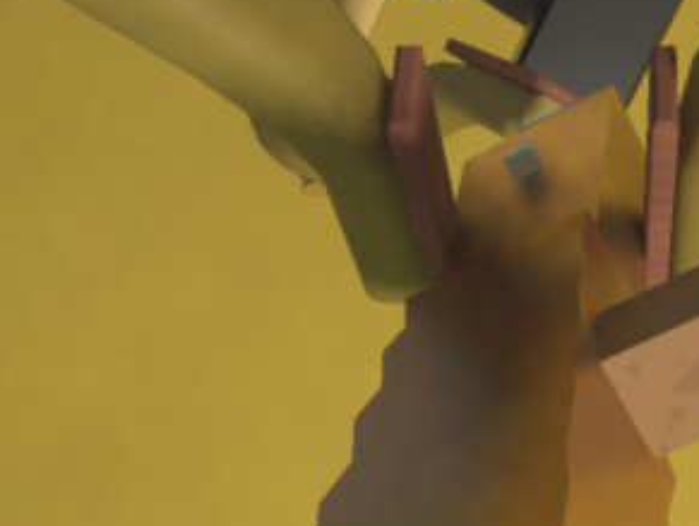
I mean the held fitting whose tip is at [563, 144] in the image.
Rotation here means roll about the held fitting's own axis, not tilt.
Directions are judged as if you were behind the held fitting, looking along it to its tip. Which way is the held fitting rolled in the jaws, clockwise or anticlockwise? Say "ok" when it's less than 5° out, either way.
Anticlockwise
